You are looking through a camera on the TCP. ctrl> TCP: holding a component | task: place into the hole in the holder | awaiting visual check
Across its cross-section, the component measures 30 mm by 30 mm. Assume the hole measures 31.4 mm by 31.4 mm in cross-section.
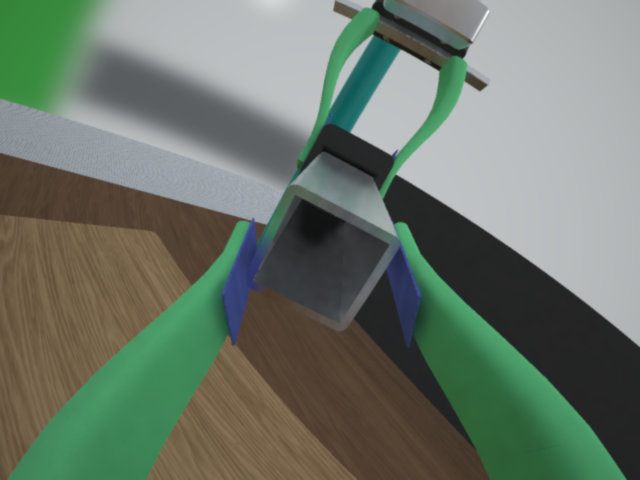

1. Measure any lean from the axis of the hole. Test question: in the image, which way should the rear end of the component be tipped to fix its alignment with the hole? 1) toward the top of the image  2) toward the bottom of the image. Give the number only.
1

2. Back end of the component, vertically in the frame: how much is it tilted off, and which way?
4°, down

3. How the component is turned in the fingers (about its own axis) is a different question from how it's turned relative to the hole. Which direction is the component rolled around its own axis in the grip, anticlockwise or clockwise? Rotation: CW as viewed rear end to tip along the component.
clockwise

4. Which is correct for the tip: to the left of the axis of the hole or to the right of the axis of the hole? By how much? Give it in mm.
left, 0.2 mm
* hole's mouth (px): [335, 187]
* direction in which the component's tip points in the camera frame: [0.08, -0.32, 0.94]
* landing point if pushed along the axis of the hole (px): [335, 188]
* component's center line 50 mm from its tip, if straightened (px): [331, 206]
